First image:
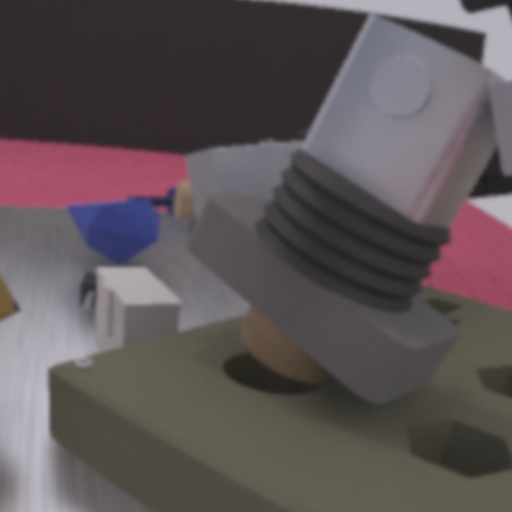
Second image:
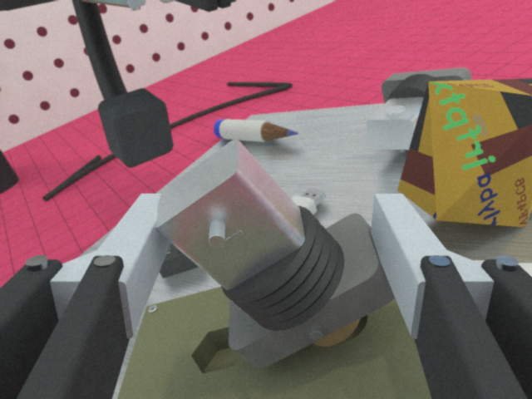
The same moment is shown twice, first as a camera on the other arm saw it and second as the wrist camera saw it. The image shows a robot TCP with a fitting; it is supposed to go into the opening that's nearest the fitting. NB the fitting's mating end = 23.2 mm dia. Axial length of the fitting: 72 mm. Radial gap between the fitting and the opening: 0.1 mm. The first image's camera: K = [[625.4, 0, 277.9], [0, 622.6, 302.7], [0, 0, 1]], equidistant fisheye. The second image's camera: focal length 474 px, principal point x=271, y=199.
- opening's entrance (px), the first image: x=275, y=371
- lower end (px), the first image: x=285, y=350
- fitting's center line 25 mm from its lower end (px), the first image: x=338, y=255
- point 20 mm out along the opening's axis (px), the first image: x=287, y=285
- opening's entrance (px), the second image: x=335, y=319
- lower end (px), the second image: x=334, y=317
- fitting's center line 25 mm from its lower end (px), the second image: x=293, y=277
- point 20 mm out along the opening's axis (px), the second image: x=321, y=278
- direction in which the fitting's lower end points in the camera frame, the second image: [0.60, 0.64, 0.48]
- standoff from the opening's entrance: 4.3 mm
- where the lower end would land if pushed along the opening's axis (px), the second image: x=337, y=325
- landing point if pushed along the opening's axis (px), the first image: x=283, y=368
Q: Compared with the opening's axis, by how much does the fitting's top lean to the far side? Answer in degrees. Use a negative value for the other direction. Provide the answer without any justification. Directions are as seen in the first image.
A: -6.4
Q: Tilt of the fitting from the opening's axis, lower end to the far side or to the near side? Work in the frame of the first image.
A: far side
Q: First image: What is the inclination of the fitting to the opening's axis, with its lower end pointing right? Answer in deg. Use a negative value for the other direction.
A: -19.1
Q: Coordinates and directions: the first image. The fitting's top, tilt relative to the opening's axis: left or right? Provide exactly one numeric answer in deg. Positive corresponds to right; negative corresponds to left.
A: 19.1
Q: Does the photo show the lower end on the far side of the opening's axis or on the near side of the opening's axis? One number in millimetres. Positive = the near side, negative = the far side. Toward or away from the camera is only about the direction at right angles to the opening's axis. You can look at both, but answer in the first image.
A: -2.7
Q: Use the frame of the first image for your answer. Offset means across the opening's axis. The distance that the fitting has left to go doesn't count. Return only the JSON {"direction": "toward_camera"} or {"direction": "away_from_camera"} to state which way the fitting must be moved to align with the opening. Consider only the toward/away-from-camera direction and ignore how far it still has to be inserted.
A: {"direction": "toward_camera"}
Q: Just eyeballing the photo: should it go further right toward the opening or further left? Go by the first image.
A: It should go further left.
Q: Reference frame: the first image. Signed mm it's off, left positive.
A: -1.7 mm
